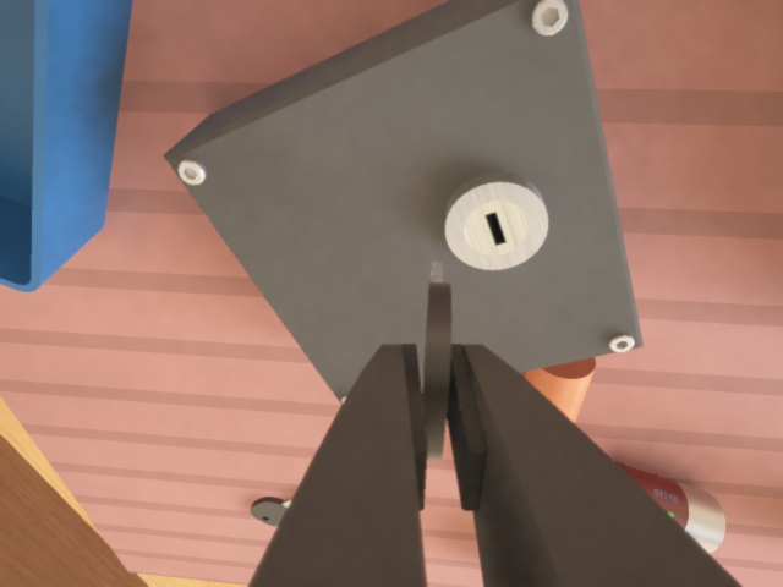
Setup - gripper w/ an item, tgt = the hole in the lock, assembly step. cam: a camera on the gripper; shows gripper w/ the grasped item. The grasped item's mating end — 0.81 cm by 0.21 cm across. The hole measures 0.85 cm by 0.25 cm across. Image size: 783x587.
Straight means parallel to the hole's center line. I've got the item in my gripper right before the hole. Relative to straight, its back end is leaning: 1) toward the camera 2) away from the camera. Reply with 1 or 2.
1

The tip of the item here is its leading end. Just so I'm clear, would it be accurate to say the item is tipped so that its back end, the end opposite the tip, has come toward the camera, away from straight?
Yes

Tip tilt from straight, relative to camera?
12° away from the camera.

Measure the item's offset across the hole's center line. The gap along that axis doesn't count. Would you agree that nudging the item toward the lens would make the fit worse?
No

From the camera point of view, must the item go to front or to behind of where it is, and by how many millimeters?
To front, 2.5 mm

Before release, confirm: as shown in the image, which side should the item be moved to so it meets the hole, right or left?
Right

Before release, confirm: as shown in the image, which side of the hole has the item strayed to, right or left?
Left

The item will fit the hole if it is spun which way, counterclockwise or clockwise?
counterclockwise

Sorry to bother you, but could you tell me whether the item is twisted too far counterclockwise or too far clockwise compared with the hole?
Clockwise
